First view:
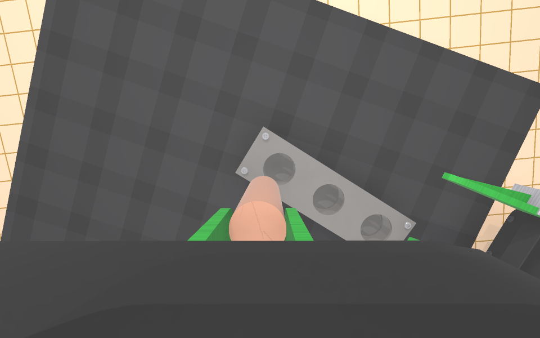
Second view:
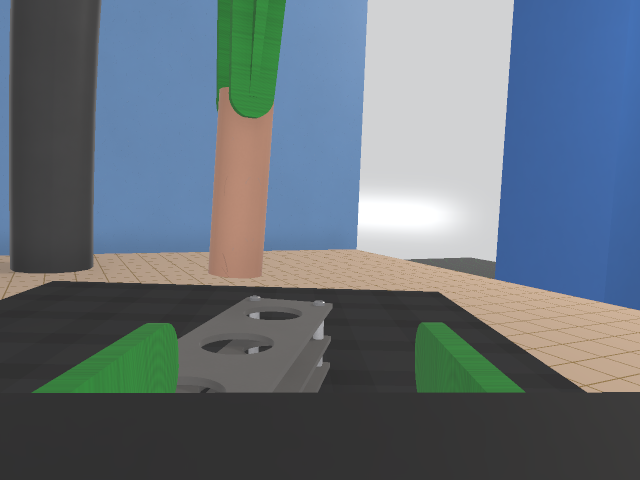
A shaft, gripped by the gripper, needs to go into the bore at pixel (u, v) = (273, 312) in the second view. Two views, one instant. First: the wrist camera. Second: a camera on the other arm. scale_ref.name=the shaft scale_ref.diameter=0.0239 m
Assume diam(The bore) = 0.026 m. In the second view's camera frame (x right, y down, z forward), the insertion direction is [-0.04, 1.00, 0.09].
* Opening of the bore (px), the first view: (279, 169)
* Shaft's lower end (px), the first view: (263, 191)
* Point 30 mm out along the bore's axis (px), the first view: (280, 175)
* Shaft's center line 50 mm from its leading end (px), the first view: (260, 209)
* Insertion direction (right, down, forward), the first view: [0.01, -0.14, 0.99]
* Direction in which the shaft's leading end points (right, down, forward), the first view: [0.00, -0.10, 1.00]
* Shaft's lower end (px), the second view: (235, 273)
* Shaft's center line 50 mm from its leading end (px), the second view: (242, 161)
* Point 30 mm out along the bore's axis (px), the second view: (275, 245)
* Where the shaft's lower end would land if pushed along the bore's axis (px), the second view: (234, 308)
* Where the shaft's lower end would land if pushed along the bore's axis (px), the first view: (264, 187)

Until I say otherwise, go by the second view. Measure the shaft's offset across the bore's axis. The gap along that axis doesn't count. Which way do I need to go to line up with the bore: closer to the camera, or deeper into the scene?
Closer to the camera.

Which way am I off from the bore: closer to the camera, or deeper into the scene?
Deeper into the scene.

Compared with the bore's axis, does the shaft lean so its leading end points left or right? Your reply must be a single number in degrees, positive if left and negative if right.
2

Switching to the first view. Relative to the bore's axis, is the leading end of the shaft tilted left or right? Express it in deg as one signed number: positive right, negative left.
0
